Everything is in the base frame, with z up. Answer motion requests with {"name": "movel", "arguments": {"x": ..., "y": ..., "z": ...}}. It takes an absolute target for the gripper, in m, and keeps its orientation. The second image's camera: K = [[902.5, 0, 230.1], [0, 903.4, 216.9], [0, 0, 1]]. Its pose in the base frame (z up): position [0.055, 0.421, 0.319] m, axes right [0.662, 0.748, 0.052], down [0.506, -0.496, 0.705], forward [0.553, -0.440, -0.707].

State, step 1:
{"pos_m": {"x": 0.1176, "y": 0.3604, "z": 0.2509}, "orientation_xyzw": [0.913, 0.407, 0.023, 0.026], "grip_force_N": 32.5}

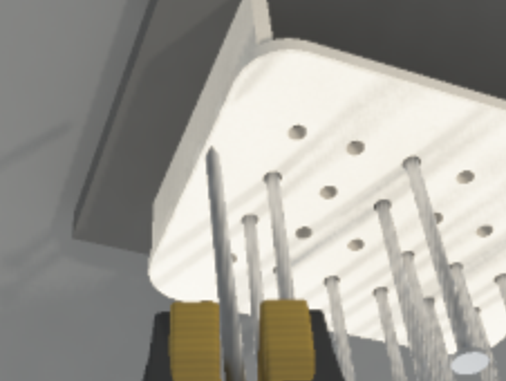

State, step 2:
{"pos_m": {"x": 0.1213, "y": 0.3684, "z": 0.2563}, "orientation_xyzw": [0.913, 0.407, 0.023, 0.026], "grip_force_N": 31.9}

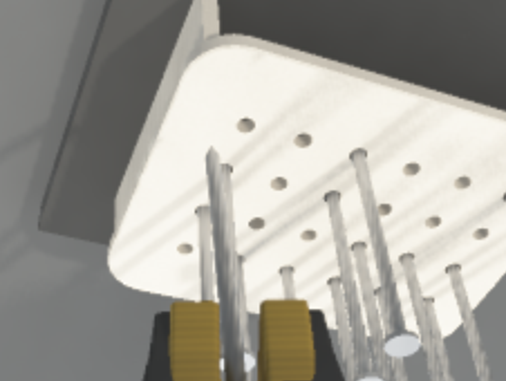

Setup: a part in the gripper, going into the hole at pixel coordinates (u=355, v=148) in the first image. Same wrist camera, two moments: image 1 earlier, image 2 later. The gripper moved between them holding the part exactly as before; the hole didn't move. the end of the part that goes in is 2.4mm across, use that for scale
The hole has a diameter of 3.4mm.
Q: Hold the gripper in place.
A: {"name": "movel", "arguments": {"x": 0.1213, "y": 0.3684, "z": 0.2563}}
